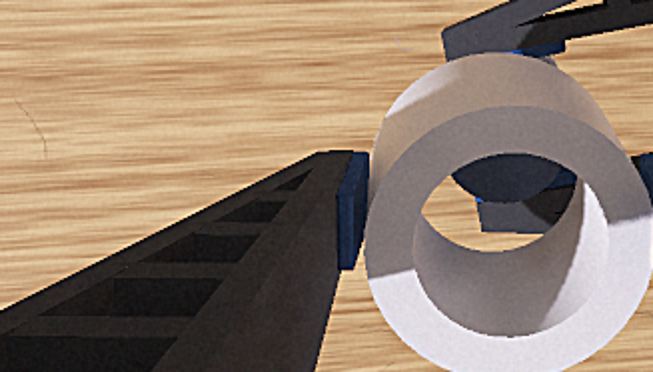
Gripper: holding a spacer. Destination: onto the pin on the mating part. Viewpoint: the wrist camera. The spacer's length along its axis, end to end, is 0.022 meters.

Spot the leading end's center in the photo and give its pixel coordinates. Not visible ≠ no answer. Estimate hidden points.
(494, 173)

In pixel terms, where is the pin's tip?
(503, 140)

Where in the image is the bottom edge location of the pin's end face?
(503, 203)

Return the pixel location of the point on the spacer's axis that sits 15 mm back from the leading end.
(505, 221)

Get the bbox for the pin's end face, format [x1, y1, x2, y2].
[439, 76, 567, 203]

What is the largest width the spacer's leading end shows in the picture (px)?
248 px

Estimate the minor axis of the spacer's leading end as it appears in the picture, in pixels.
234 px

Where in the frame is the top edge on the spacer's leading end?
(495, 52)

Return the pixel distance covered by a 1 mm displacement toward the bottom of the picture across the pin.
8.4

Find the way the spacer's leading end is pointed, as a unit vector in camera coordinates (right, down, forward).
[-0.07, -0.22, 0.97]

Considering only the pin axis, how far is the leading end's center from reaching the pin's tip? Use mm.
Hard to tell when looking along the axis: probably 0 to 6 mm. A look from the side would help.

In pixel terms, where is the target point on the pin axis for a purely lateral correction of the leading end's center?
(503, 143)

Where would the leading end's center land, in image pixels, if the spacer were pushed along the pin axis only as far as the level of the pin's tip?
(494, 169)

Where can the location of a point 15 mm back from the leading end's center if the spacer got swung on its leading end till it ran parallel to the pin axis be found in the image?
(493, 202)

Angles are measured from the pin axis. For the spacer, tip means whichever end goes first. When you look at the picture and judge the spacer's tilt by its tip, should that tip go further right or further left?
The tip should go further right.

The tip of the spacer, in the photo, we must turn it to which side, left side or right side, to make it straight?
right

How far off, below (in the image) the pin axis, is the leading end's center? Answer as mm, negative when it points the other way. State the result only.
3.4

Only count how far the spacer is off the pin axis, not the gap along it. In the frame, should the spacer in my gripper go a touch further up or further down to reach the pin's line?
up

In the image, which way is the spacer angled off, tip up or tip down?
Tip up
